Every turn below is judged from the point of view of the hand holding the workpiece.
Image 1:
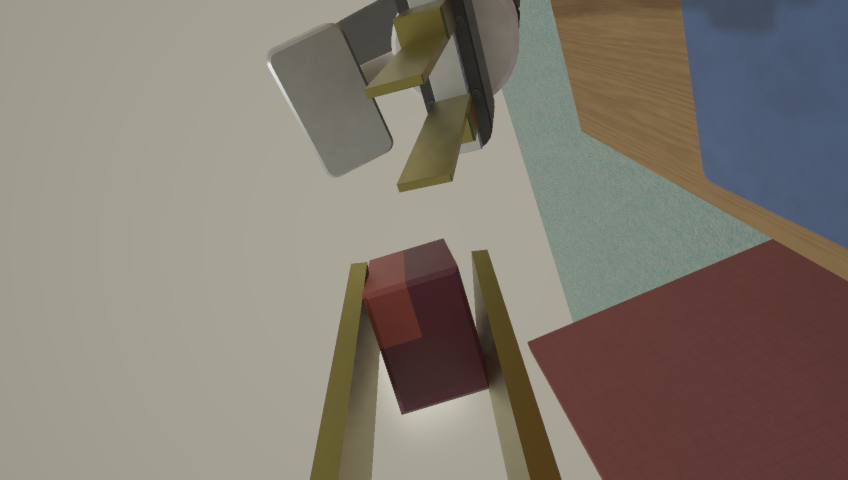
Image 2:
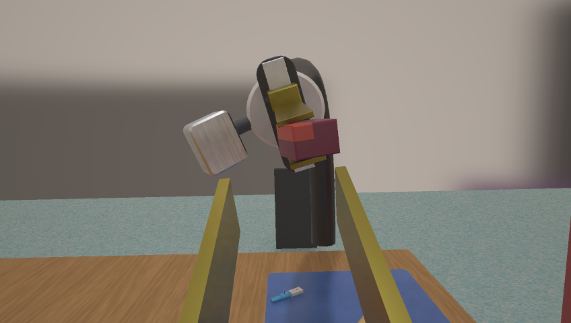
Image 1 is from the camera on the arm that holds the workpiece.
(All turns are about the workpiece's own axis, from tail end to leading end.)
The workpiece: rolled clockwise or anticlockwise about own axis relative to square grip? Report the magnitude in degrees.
11° anticlockwise
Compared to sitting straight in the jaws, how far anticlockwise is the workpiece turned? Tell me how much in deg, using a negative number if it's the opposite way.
+11
